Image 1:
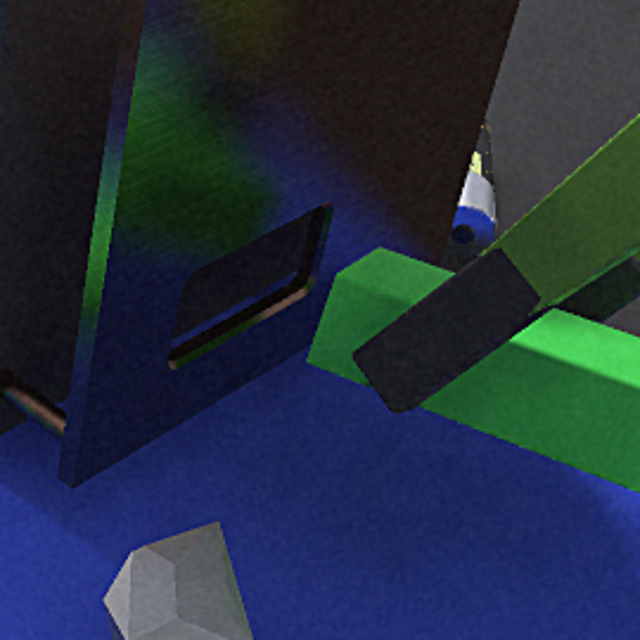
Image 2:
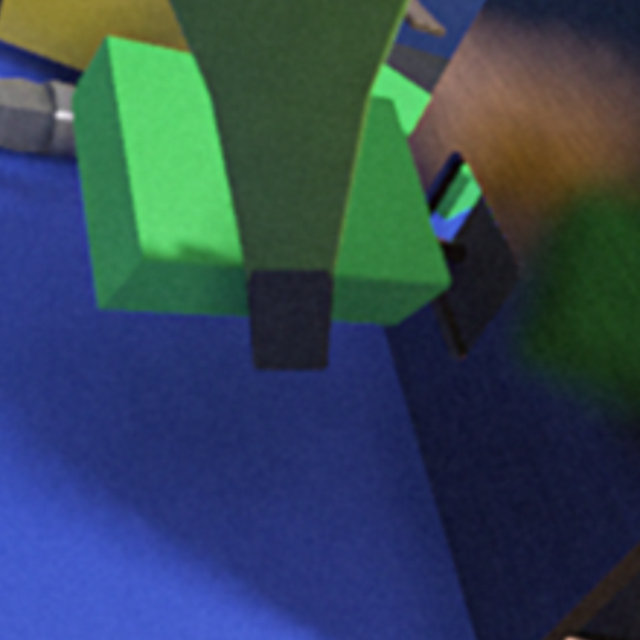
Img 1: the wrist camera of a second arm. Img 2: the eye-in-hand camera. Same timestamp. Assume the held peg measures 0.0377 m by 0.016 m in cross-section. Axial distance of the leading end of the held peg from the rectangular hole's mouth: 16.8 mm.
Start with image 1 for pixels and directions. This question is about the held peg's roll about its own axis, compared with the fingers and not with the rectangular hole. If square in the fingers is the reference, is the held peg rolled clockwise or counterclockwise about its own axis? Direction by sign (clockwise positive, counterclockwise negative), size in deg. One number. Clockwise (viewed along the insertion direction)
0
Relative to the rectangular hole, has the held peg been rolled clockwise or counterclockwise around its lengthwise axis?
Clockwise
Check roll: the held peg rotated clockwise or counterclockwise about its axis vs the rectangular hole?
Clockwise
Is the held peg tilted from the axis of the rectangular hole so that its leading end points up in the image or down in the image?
Down
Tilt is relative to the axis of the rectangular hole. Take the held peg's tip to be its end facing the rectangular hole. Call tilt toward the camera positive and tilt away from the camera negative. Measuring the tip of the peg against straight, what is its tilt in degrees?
+14°
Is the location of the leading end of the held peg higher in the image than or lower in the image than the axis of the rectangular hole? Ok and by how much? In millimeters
6 mm higher
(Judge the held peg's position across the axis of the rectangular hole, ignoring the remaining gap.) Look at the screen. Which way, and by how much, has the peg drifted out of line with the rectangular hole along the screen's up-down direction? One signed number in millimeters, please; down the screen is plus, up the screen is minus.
-6 mm
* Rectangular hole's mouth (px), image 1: (253, 284)
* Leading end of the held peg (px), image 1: (345, 301)
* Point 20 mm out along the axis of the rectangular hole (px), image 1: (344, 339)
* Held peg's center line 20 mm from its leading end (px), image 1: (461, 344)
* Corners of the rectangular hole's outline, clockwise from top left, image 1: (186, 279), (333, 202), (312, 288), (169, 369)
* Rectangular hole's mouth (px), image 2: (455, 249)
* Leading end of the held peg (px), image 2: (391, 209)
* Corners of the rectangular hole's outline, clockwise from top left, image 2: (454, 149), (519, 275), (457, 362), (406, 228)
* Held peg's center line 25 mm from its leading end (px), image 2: (271, 193)
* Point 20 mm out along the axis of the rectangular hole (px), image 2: (360, 218)
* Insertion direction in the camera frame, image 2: [0.92, 0.26, 0.31]
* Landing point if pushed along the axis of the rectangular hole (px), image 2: (473, 236)
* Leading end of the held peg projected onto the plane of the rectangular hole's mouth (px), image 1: (267, 256)
